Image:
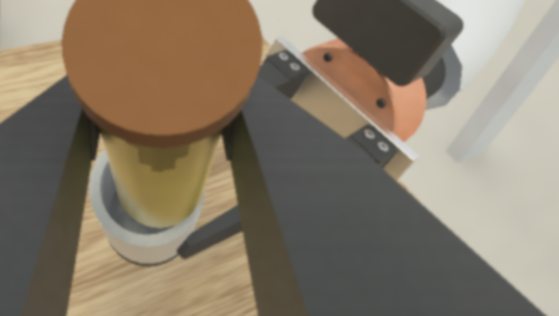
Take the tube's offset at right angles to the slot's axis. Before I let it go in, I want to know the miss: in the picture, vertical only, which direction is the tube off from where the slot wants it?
Down
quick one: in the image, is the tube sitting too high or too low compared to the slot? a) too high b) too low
b
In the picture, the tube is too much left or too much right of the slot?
Too much right
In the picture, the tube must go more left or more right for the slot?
More left
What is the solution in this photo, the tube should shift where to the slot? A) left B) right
A
